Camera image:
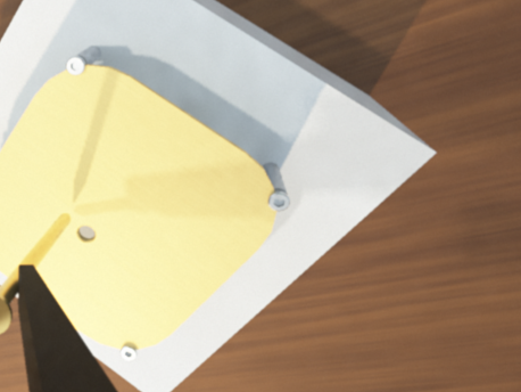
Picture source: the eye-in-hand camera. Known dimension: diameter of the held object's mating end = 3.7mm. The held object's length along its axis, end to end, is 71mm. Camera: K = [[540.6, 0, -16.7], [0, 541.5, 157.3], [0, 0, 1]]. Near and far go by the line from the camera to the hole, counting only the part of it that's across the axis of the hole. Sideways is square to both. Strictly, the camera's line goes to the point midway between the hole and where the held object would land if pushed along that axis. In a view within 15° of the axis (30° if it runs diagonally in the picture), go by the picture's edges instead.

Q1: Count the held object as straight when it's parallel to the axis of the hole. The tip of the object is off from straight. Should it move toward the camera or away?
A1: toward
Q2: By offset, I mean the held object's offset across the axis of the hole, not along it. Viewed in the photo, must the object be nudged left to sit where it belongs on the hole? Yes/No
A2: No
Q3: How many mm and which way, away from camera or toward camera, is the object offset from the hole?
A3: 5 mm toward the camera.
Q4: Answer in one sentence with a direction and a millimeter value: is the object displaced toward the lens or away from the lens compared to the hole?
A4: It is displaced 5 mm toward the lens.
